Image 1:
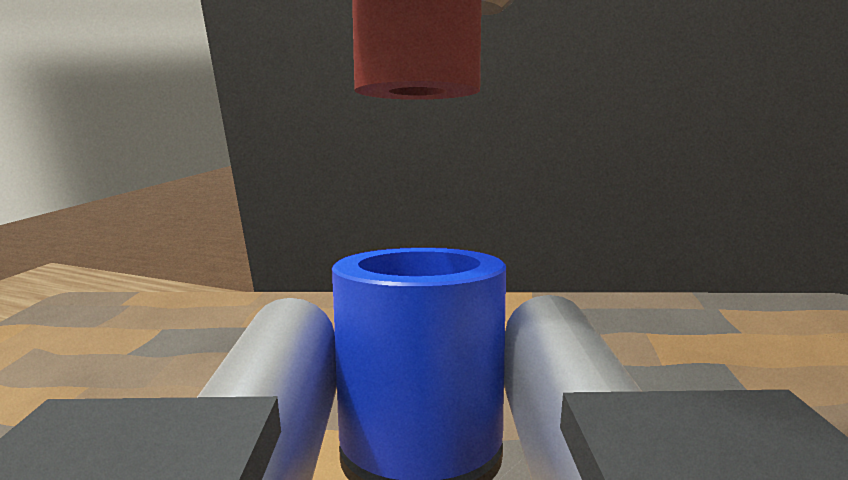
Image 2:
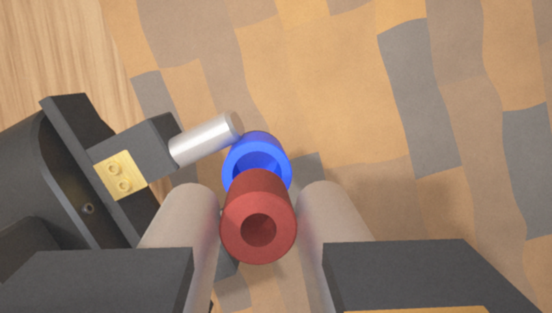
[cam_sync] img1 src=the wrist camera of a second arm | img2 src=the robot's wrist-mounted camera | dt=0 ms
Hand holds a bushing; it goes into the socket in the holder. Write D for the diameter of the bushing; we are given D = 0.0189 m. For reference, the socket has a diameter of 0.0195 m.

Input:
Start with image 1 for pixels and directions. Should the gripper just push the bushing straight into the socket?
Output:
Yes. It's lined up and straight, so push it straight in.
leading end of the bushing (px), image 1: (417, 91)
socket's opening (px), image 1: (419, 262)
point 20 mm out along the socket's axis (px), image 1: (418, 134)
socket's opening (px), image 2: (257, 175)
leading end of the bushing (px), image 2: (257, 197)
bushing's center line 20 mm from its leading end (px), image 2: (258, 225)
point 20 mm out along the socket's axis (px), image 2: (257, 191)
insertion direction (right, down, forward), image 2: [-0.06, -0.20, 0.98]
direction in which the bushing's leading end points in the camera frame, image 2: [-0.07, -0.21, 0.98]
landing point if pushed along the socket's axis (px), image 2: (257, 175)
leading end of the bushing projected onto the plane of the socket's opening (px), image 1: (419, 262)
